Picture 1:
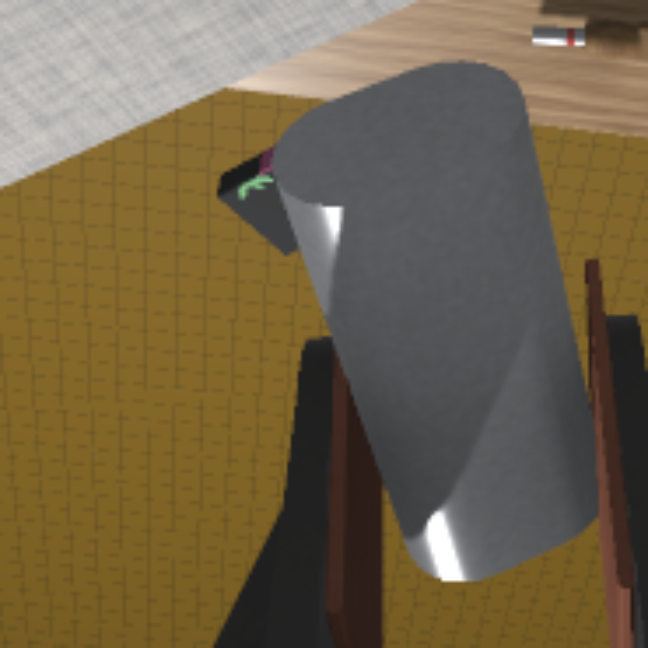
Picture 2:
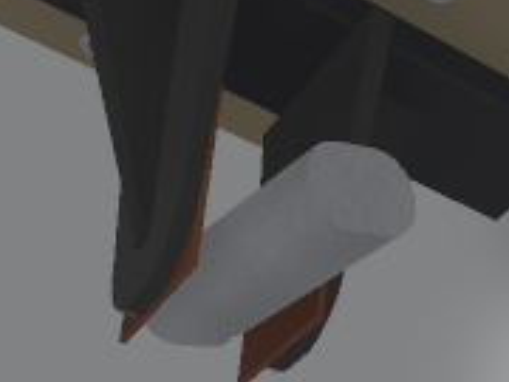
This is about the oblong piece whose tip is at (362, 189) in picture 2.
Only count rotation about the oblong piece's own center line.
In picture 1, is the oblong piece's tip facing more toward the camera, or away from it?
toward
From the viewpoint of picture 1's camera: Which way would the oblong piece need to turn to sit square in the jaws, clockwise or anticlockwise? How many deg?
19.9° clockwise
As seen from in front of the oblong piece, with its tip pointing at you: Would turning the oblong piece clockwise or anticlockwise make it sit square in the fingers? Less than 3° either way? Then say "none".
clockwise
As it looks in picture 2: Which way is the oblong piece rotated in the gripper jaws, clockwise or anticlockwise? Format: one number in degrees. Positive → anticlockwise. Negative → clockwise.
19.9
